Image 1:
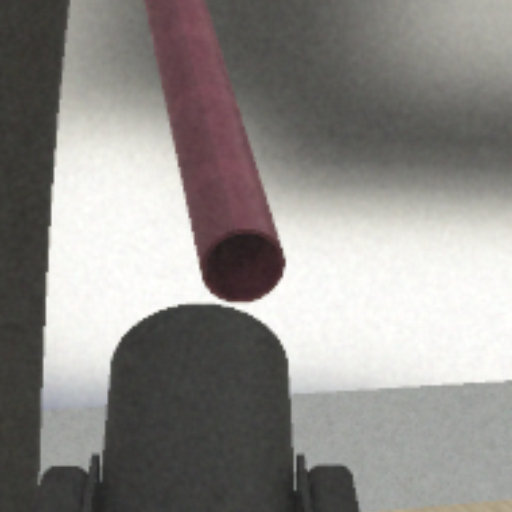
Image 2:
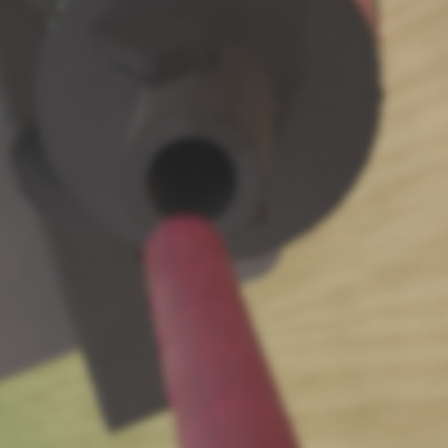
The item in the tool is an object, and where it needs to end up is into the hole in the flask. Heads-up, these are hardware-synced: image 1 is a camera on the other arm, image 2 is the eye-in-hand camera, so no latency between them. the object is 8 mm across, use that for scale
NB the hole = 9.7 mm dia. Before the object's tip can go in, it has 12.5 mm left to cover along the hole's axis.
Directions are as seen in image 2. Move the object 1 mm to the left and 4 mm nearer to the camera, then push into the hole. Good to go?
Not yet. Swing the object's tail end 4° to the left and 10° further from the camera, pivoting on its tip. Then make that move, and push it straight in.
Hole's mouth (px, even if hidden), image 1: [199, 368]
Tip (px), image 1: [243, 266]
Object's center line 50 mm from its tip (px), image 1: [188, 55]
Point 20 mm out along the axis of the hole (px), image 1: [202, 224]
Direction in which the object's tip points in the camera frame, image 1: [0.17, 0.34, -0.93]
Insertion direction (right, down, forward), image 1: [0.05, 0.47, -0.88]
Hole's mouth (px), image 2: [191, 181]
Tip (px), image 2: [185, 256]
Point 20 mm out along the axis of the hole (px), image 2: [179, 240]
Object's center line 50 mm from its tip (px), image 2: [213, 357]
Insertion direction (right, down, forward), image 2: [-0.04, -0.16, 0.99]
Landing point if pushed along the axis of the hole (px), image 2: [193, 219]
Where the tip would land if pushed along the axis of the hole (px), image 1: [245, 360]
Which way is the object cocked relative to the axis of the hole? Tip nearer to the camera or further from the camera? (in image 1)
Nearer
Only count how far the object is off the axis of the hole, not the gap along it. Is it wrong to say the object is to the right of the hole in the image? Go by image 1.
No
